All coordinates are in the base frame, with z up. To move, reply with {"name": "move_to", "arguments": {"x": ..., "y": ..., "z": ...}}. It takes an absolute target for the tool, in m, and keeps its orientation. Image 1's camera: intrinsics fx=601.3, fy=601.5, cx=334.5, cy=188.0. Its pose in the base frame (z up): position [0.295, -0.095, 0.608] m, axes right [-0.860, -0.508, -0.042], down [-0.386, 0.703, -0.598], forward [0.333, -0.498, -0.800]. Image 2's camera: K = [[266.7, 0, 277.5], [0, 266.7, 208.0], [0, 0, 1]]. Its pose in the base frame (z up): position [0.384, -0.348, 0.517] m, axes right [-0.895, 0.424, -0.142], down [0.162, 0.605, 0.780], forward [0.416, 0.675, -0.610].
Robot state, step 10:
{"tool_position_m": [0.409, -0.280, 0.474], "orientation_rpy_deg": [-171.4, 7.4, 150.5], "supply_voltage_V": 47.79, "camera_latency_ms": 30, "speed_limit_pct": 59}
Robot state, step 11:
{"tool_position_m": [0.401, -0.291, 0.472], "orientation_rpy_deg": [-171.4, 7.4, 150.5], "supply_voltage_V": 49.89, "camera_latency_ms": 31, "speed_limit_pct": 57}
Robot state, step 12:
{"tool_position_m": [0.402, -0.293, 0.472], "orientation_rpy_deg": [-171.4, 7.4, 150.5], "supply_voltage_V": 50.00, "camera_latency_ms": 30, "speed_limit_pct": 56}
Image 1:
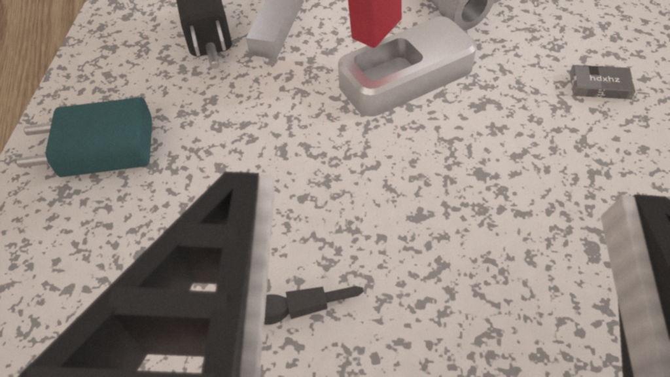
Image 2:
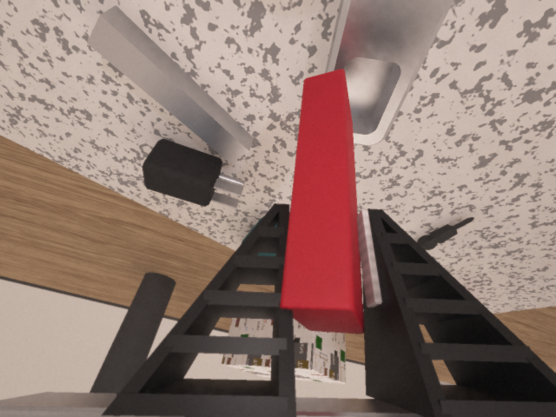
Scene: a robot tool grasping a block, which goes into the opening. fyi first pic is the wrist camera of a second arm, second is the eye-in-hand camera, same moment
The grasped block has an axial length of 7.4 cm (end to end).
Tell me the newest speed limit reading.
56%
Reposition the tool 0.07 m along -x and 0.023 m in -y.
{"name": "move_to", "arguments": {"x": 0.332, "y": -0.316, "z": 0.472}}
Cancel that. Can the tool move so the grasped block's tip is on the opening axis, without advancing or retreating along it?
{"name": "move_to", "arguments": {"x": 0.392, "y": -0.285, "z": 0.472}}
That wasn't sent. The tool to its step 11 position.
{"name": "move_to", "arguments": {"x": 0.401, "y": -0.291, "z": 0.472}}
